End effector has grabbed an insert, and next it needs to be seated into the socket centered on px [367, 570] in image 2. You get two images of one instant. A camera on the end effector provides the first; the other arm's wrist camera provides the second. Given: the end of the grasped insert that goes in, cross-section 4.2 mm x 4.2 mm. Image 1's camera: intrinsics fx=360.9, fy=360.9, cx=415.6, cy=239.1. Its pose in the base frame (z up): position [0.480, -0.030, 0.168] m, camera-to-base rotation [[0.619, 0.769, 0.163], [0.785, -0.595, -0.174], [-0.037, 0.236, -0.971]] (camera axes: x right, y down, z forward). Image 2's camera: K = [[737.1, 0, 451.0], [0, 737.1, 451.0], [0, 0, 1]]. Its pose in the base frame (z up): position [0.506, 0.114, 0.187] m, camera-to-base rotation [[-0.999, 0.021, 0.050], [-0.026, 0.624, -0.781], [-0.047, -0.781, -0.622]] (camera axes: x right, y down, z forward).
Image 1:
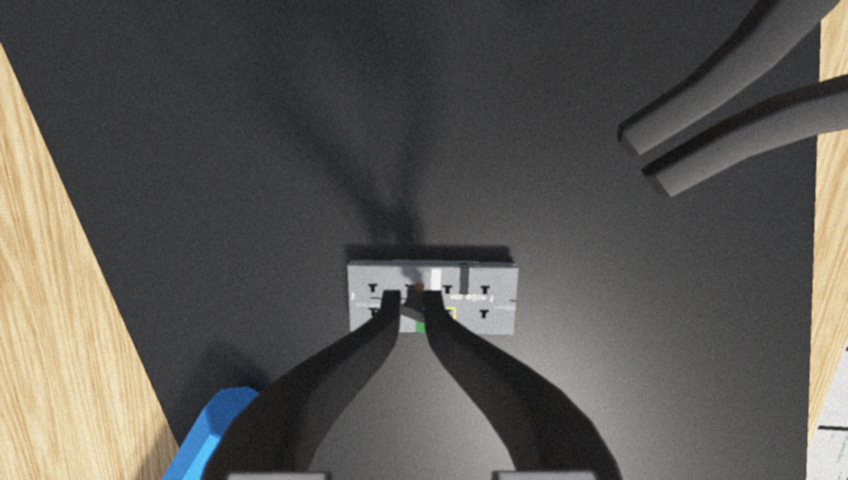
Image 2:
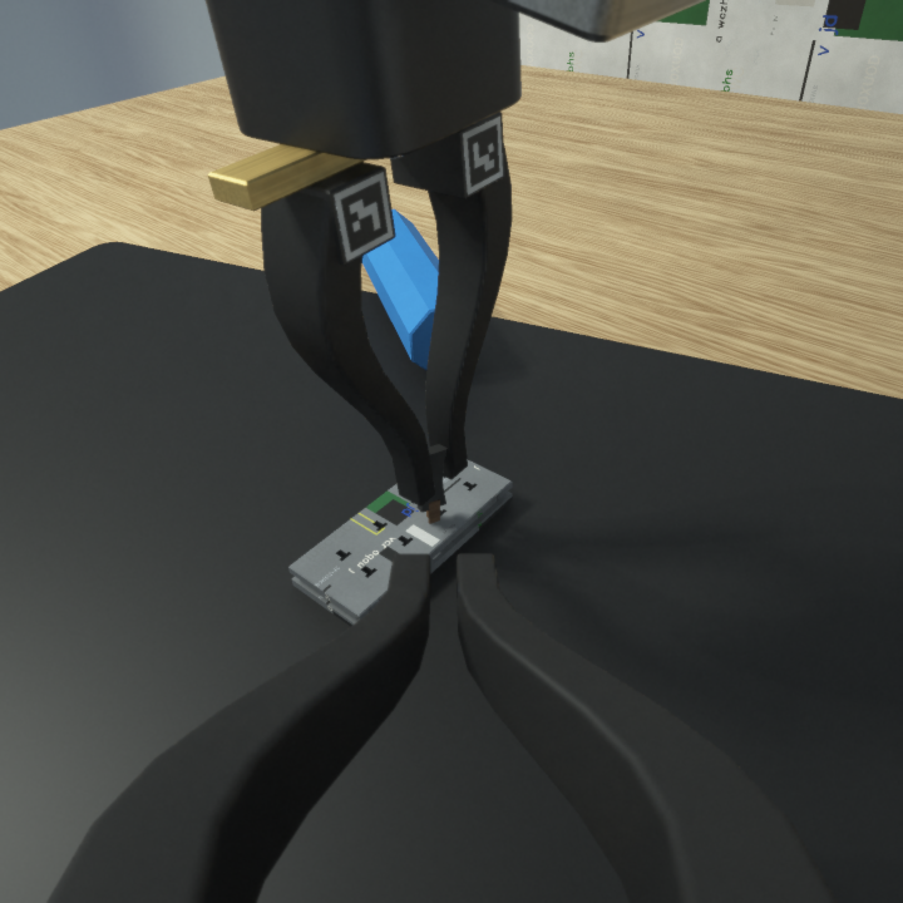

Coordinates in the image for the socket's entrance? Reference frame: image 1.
(485,290)

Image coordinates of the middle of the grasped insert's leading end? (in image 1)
(419,287)

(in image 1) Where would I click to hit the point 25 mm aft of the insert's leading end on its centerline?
(412,309)

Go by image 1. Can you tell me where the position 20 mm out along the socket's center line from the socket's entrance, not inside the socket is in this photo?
(492,308)

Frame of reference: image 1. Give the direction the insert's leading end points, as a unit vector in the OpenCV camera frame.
[0.12, -0.23, 0.97]

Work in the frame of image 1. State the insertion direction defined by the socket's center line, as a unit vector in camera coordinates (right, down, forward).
[0.04, -0.24, 0.97]

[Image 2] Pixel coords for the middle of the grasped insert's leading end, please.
(432,519)

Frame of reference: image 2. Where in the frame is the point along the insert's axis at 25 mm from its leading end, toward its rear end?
(431,460)

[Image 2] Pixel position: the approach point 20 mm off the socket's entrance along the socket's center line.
(360,526)

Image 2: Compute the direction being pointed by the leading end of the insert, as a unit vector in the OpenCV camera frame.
[-0.01, 0.82, 0.58]

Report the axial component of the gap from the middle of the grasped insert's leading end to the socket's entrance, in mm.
0.3 mm

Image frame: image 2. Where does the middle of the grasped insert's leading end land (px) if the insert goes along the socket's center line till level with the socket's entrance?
(432,519)

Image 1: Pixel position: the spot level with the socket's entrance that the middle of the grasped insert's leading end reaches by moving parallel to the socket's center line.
(419,286)

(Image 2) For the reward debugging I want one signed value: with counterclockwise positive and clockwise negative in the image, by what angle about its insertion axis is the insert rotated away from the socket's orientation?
-20°

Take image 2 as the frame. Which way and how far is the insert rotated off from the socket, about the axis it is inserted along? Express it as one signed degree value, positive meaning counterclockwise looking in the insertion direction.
-20°

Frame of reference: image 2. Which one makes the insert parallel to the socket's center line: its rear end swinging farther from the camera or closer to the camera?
closer

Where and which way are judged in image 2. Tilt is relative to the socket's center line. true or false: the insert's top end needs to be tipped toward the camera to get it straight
true

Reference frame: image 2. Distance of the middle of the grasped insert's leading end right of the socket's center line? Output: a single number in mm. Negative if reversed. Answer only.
+23.5

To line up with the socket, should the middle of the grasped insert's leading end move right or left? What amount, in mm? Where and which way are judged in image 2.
left, 23.5 mm

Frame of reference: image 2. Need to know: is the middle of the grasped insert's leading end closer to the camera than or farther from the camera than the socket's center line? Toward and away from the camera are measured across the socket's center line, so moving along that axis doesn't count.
farther
